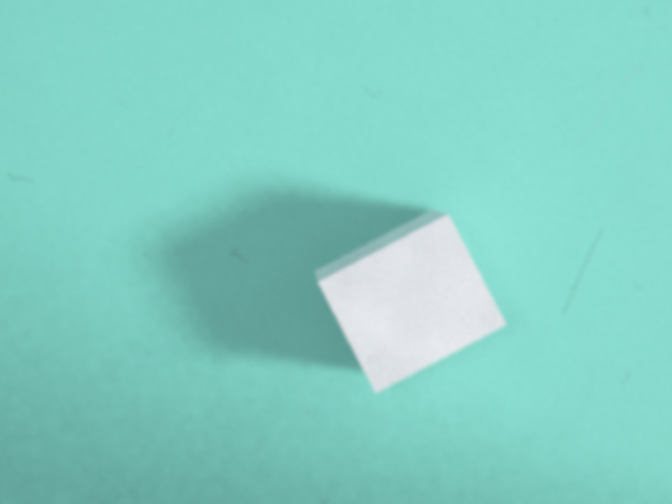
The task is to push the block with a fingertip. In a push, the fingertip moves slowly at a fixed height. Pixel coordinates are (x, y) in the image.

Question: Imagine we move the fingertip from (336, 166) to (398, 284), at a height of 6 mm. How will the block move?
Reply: It slides along with almost no turn.
